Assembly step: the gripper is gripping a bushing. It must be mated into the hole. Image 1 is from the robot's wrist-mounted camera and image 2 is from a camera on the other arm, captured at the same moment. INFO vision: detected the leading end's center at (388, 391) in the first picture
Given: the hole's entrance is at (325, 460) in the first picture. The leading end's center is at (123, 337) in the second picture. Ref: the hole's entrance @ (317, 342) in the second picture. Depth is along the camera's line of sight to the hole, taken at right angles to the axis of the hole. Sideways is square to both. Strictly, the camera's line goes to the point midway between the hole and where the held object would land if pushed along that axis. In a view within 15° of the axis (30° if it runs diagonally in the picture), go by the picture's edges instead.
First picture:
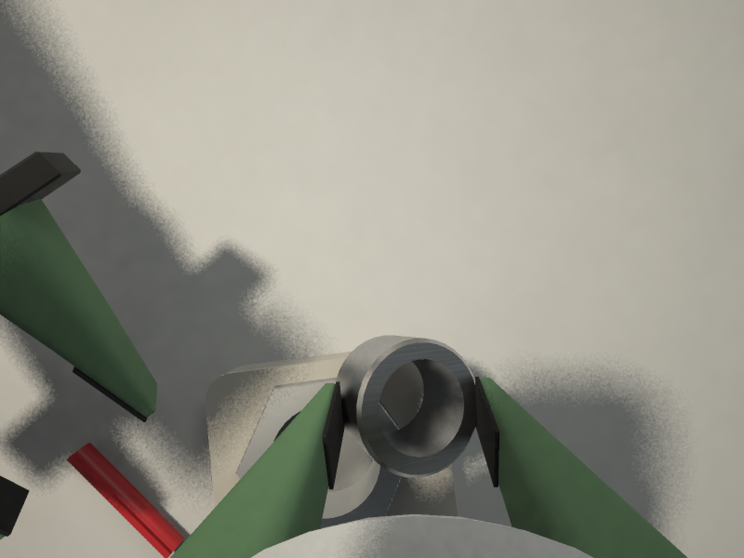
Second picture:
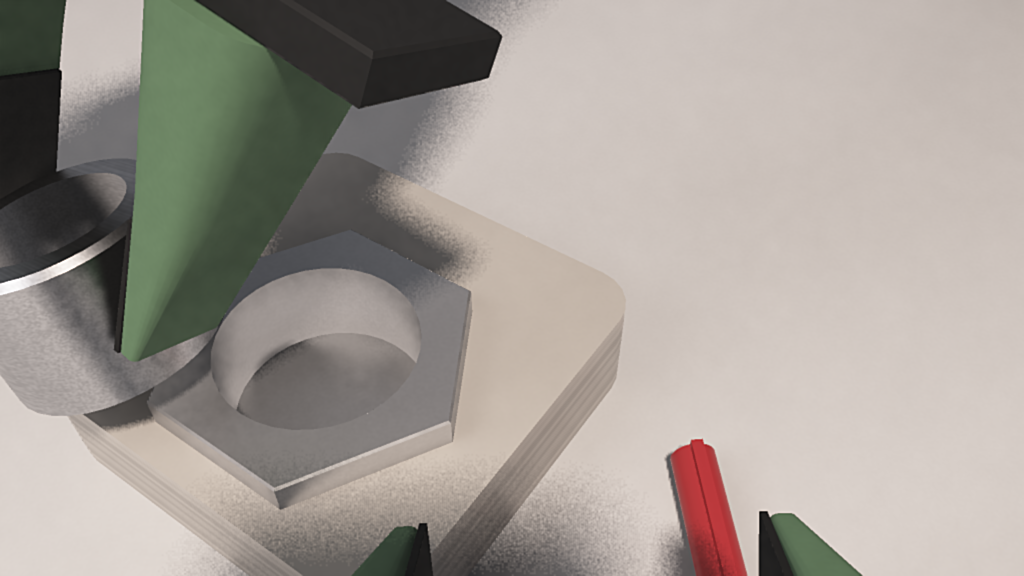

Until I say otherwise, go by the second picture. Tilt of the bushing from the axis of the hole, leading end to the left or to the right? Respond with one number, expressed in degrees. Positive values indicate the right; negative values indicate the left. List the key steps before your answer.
Leading end at (123, 337)
20 mm back along its center line: (60, 239)
If it were straight, that would be at (81, 251)
The difference has a component of 18.5 px to the left
At about 7.2 px/mm, that's 18.5 / 7.2 = 2.6 mm
Its rear end leans asin(2.6 / 20) = 7° that way, so its leading end points to the right
=> 7

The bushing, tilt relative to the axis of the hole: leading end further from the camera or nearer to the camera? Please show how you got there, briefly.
Leading end at (123, 337)
20 mm back along its center line: (60, 239)
If it were straight, that would be at (81, 251)
The difference has a component of 21.1 px further from the camera
At about 4.25 px/mm, that's 21.1 / 4.25 = 5.0 mm
Its rear end leans asin(5.0 / 20) = 14° that way, so its leading end points nearer to the camera
=> Nearer

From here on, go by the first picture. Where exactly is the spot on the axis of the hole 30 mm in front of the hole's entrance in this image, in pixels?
(318, 506)

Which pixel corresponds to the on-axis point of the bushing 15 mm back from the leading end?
(408, 400)

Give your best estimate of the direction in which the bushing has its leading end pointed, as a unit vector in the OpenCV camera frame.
[-0.33, 0.10, 0.94]

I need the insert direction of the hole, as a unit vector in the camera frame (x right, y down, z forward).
[-0.05, 0.07, 1.00]

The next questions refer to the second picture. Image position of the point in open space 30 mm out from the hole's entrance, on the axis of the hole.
(285, 214)

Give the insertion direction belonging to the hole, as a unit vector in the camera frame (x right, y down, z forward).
[0.00, 0.68, 0.73]

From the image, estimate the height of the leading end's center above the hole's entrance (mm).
6.4

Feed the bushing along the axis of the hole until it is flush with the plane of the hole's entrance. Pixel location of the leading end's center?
(135, 361)

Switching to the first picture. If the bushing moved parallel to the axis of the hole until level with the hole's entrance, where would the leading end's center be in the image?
(386, 387)
